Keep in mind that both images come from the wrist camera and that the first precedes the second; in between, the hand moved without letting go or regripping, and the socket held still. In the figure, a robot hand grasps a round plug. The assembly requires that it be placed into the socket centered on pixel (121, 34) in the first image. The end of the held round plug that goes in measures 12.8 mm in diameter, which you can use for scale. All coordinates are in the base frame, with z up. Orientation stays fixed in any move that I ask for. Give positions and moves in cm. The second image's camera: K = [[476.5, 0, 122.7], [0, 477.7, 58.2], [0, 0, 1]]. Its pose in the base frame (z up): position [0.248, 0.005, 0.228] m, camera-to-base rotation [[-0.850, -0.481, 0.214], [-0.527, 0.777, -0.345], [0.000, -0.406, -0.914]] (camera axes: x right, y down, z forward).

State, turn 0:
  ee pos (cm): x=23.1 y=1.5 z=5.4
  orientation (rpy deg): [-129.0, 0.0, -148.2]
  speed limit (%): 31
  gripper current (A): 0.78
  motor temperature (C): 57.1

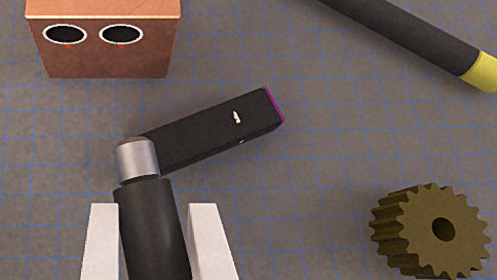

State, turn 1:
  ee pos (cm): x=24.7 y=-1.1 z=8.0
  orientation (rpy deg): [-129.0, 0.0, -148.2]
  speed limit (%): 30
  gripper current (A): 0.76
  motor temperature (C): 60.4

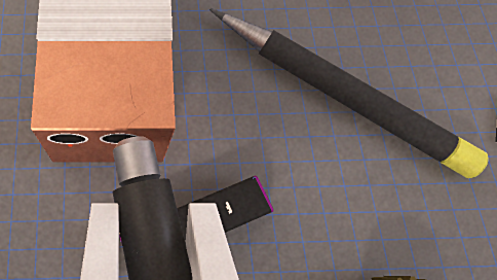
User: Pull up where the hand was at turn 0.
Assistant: x=23.1 y=1.5 z=5.4
